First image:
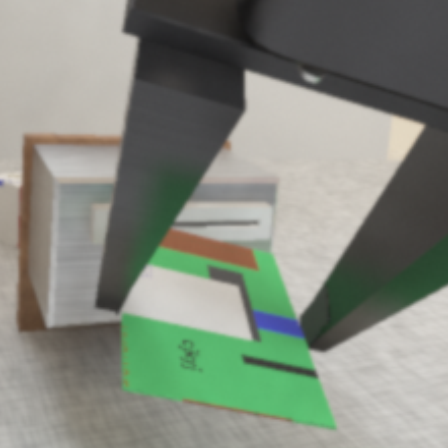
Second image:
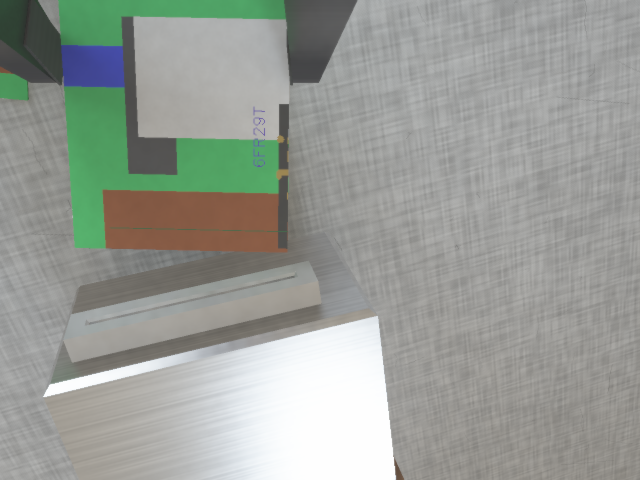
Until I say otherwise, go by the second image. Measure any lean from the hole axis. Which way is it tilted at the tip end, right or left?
left
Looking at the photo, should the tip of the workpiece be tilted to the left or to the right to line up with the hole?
To the right.
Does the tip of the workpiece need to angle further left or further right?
Further right
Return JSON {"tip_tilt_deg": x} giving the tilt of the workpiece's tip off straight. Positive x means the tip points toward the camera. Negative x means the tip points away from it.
{"tip_tilt_deg": 11}
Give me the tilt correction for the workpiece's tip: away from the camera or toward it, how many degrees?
Away from the camera, 11°
